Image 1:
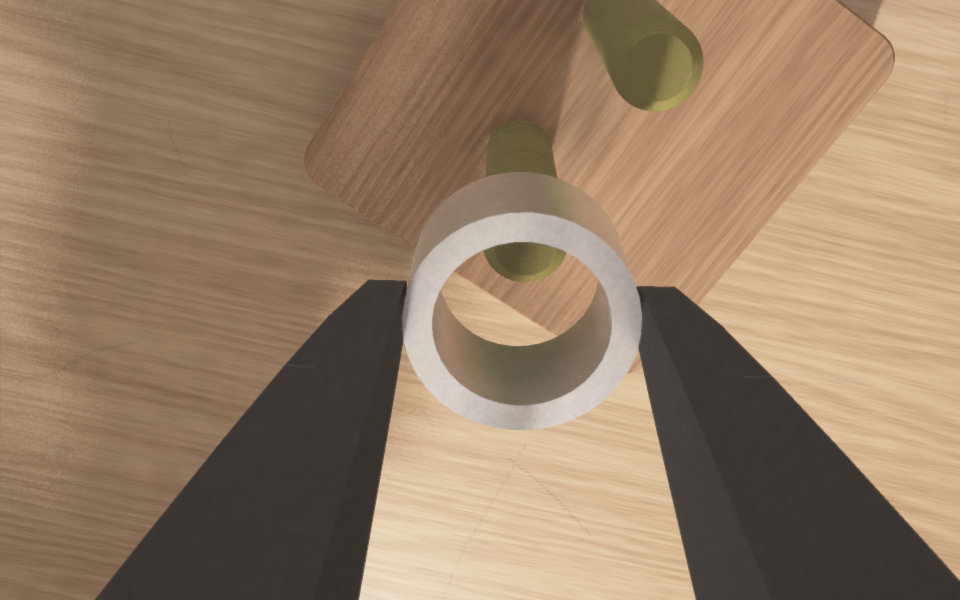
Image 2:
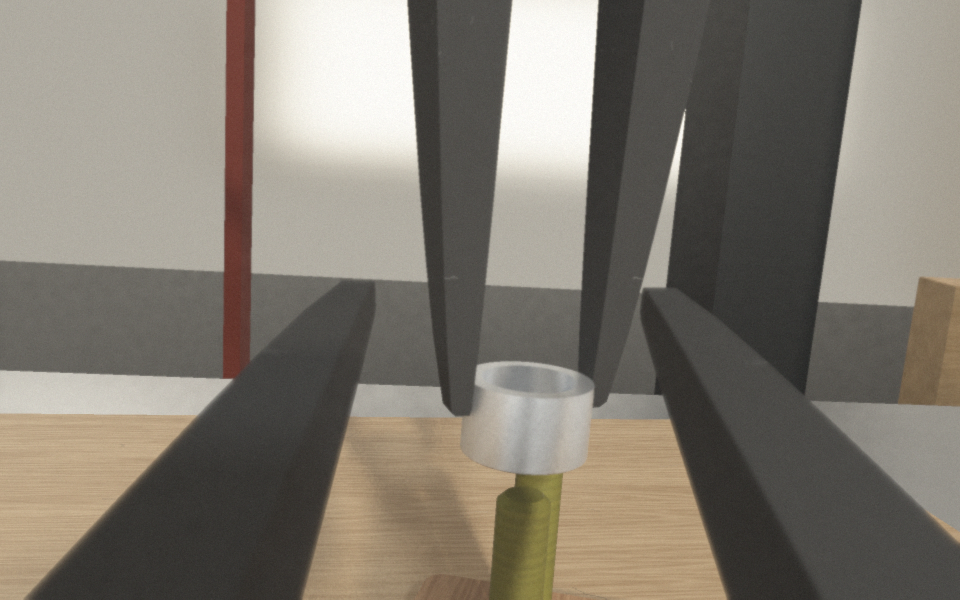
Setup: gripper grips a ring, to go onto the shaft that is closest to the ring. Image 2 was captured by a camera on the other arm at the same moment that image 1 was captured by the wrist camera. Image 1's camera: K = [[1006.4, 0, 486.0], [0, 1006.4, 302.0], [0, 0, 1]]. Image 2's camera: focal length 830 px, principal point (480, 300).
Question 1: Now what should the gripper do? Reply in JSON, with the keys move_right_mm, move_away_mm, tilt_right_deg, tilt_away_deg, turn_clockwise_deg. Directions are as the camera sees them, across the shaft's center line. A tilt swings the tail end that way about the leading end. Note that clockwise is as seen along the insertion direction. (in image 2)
{"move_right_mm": 1.1, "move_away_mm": 0.5, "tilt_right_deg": 0, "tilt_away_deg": 0, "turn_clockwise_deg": 0}
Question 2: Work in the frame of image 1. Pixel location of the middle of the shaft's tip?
(525, 246)
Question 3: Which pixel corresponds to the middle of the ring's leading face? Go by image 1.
(518, 274)
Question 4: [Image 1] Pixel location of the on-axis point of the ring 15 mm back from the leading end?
(521, 317)
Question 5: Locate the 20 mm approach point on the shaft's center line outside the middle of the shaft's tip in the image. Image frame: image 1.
(528, 298)
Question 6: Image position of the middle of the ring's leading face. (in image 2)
(523, 450)
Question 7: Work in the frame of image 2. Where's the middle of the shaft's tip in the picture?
(524, 494)
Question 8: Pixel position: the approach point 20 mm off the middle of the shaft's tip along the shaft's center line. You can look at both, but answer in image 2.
(530, 414)
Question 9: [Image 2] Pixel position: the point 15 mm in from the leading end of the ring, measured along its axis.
(528, 389)
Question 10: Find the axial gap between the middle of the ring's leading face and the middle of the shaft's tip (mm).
11.2 mm
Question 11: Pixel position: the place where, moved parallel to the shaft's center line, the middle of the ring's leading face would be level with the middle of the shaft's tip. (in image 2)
(519, 494)
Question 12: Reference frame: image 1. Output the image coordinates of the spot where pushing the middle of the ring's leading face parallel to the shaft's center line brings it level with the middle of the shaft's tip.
(517, 246)
